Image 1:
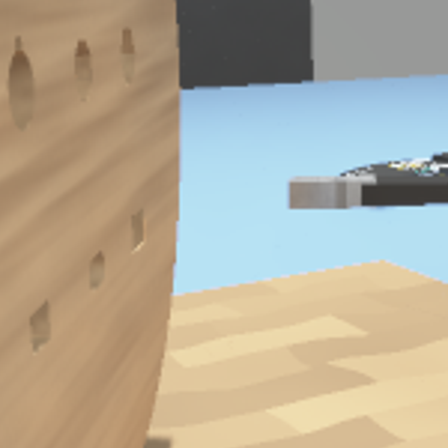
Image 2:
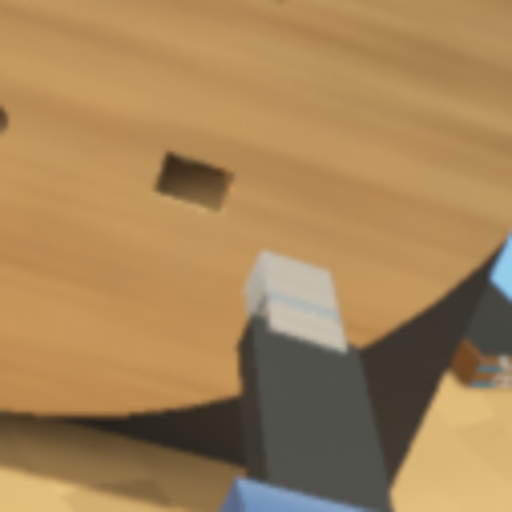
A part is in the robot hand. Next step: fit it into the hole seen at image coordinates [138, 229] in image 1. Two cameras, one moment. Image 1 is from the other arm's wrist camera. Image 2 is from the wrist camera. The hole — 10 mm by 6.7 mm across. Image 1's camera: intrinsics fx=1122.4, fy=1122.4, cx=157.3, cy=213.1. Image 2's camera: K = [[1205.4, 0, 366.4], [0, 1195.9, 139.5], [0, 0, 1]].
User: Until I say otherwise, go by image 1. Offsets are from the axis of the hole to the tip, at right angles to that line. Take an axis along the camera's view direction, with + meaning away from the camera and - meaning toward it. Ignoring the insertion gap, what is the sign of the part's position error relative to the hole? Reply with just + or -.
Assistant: +
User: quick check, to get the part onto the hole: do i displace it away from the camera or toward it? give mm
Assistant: toward the camera, 10.8 mm
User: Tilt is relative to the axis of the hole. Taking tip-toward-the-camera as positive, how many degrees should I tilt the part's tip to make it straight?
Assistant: -5 degrees
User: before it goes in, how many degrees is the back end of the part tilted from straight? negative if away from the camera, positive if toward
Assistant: -5°
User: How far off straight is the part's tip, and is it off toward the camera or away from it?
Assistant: 5°, toward the camera
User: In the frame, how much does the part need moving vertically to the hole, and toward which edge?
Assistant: 7.1 mm, toward the bottom edge
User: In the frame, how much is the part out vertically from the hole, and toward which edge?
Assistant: 7.1 mm, toward the top edge
